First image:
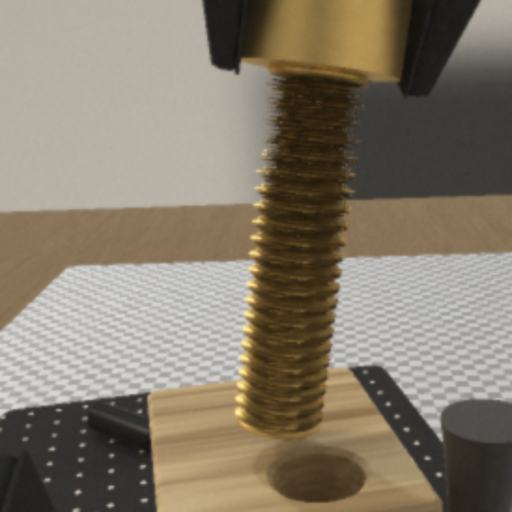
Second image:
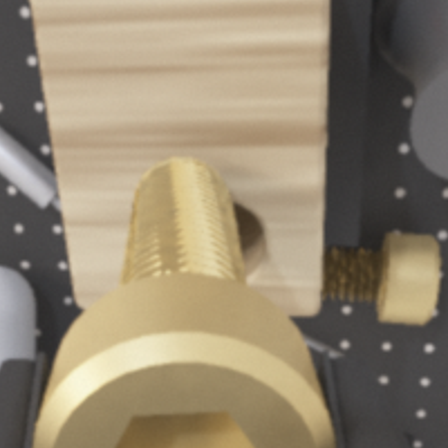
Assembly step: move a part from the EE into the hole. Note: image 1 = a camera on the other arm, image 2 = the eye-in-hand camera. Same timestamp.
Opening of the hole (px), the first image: (318,472)
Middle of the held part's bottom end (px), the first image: (277,422)
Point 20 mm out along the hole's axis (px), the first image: (316,389)
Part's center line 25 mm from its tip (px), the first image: (290,314)
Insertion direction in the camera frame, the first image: [0.04, 0.89, 0.46]
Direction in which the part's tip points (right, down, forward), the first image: [-0.12, 0.93, 0.36]
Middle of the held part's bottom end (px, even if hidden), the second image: (181,203)
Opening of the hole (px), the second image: (219,245)
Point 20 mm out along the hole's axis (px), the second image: (206,289)
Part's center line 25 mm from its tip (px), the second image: (182,248)
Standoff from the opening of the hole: 6.7 mm
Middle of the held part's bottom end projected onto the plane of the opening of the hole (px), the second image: (187,191)
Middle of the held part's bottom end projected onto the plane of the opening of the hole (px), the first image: (279,448)
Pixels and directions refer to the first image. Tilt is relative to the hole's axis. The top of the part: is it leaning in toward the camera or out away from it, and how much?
Out away from the camera, 6.0 degrees
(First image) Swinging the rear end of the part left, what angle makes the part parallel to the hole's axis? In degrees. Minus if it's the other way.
9.0
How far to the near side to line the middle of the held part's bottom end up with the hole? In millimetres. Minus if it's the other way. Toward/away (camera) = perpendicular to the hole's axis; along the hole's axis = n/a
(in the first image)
10.9
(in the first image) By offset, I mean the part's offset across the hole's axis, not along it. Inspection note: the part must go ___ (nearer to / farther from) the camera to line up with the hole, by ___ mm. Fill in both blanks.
Nearer to, 10.9 mm
